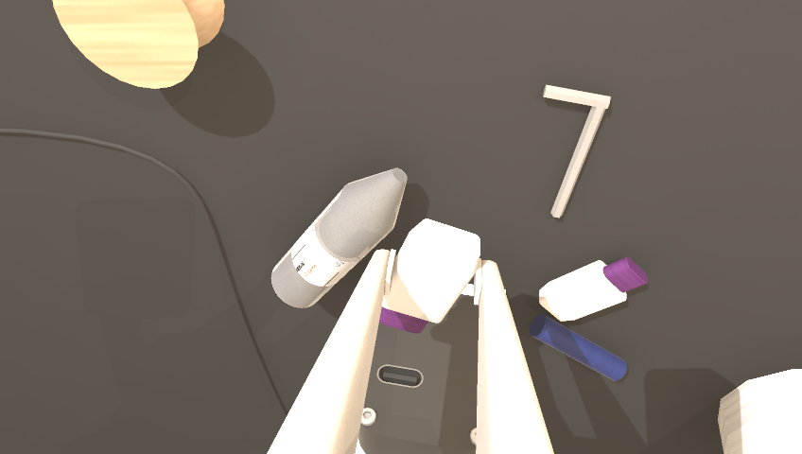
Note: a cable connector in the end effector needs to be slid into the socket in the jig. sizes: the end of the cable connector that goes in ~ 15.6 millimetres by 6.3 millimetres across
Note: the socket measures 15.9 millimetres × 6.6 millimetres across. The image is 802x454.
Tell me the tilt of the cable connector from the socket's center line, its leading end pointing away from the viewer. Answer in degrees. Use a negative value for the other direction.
3

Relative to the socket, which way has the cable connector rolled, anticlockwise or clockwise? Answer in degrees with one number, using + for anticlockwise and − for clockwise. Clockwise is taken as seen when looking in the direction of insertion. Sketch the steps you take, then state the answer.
Across its leading end, its midline runs from [376, 314] to [423, 327]
Matched to the socket, that would run from [377, 312] to [422, 329]
So it's rolled about 4° anticlockwise
=> 4

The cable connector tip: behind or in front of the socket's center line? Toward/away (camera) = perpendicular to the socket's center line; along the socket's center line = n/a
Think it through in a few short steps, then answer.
Leading end at [400, 321], socket at [400, 376]
Gap along the axis ≈ 40.6 mm
Pushed straight in, it lands at [399, 387]
Its miss has a component of 11.1 px toward the viewer
Scale that way ≈ 2.47 px/mm
Offset = 11.1 / 2.47 = 4.5 mm
=> in front

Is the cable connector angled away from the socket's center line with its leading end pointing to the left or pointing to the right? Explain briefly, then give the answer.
Leading end at [400, 321]
30 mm back along its center line: [434, 265]
If it were straight, that would be at [400, 257]
The difference has a component of 33.7 px to the right
At about 3.62 px/mm, that's 33.7 / 3.62 = 9.3 mm
Its back end leans asin(9.3 / 30) = 18° that way, so its leading end points to the left
=> left

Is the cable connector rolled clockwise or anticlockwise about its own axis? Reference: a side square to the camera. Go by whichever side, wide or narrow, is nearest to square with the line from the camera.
anticlockwise

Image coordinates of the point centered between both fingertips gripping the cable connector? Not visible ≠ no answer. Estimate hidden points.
[435, 260]

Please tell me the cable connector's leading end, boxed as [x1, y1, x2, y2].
[376, 308, 423, 334]
